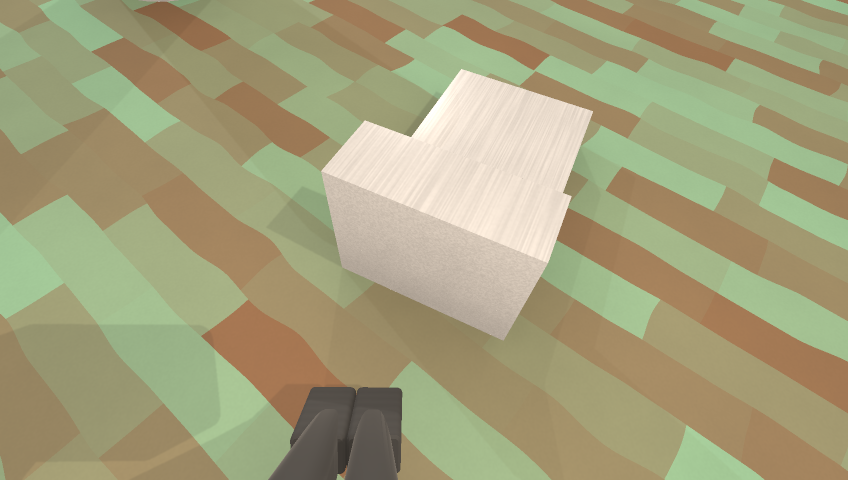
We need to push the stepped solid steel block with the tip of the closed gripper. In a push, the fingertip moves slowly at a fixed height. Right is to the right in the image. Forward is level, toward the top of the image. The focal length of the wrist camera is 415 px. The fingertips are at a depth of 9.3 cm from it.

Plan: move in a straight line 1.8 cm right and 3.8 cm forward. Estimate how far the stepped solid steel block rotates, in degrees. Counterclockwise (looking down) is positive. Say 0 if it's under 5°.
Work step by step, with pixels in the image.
The push goes from (356, 402) to (433, 259).
In the image, it goes mostly up.
The center of mass is at (470, 190).
The push's line passes through the center of mass.
Pushing up, through the center of mass, slides it with almost no turn.
Answer: 0

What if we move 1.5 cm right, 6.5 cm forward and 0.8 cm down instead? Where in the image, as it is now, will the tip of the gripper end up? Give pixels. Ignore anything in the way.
(423, 204)

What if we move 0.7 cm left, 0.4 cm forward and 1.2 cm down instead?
(335, 397)

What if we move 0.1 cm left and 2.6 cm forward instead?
(363, 297)

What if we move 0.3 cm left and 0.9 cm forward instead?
(347, 363)

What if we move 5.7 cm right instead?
(603, 406)
